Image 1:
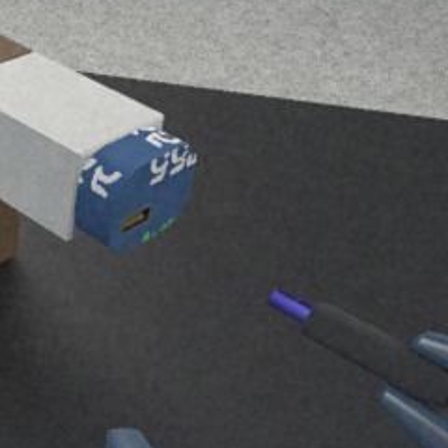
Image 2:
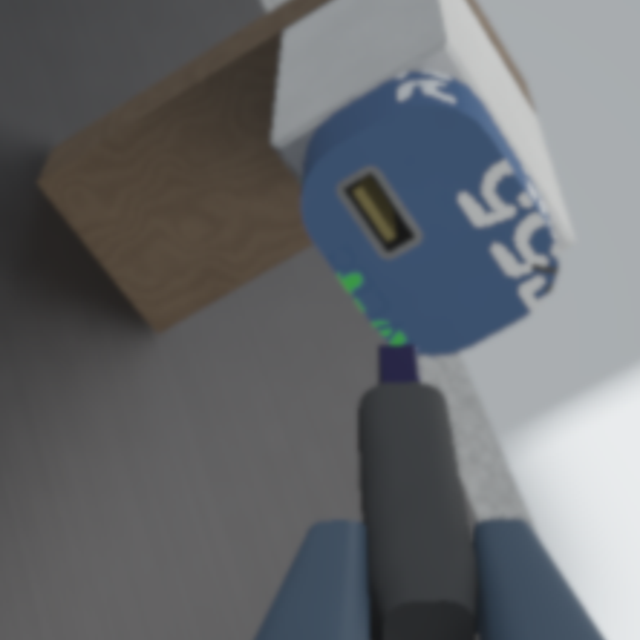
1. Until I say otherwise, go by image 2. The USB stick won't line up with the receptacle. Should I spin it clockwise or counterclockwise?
Spin it 32° counterclockwise.
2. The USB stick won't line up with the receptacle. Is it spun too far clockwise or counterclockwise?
It's spun 32° too far clockwise.
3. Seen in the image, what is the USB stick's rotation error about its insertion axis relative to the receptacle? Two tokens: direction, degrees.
clockwise 32
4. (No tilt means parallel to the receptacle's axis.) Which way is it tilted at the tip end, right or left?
left
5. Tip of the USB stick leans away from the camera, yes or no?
Yes
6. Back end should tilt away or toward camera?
away
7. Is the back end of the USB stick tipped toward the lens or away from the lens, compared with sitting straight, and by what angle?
Toward the lens, 2°
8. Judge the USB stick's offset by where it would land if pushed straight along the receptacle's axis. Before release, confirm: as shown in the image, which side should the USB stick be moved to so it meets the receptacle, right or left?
Left
